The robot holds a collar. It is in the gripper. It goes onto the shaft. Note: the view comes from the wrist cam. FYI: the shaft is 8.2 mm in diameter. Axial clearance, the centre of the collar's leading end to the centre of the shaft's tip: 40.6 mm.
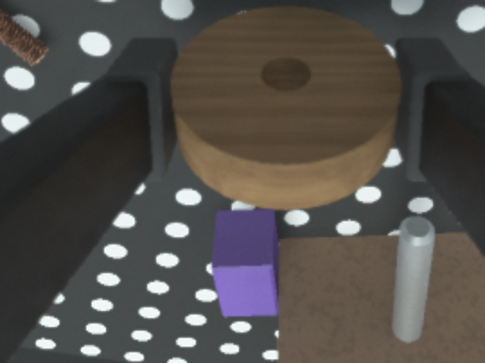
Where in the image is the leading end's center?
(285, 118)
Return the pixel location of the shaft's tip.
(417, 227)
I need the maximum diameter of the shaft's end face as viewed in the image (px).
24 px
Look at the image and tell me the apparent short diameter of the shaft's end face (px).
19 px
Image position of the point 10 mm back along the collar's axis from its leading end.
(285, 80)
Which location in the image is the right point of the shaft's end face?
(429, 228)
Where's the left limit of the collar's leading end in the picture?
(180, 109)
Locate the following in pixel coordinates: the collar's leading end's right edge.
(394, 126)
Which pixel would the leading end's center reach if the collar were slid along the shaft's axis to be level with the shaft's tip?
(295, 242)
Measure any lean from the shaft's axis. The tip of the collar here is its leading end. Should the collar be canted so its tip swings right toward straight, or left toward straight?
Right
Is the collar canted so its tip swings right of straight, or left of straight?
Left
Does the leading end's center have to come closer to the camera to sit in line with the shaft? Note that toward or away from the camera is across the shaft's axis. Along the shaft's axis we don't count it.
No
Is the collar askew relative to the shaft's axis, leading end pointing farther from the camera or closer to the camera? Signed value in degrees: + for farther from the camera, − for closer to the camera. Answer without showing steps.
0
